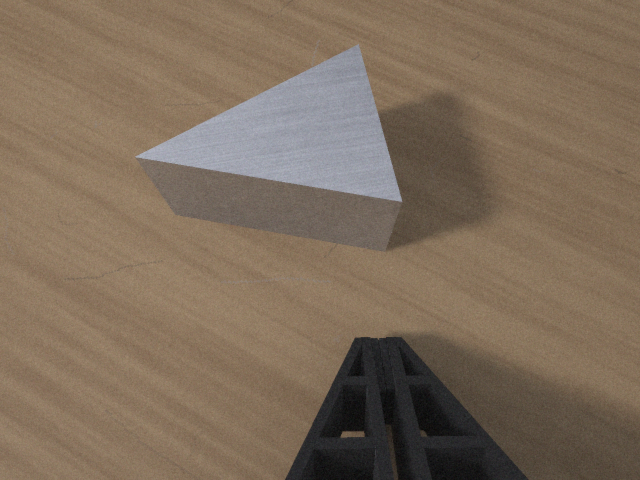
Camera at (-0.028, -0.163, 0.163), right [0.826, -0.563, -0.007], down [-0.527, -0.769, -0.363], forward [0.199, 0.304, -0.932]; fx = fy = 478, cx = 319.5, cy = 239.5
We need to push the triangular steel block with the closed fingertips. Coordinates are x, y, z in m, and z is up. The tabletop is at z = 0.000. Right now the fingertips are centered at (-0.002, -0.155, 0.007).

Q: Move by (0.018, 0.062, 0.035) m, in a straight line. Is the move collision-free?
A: No
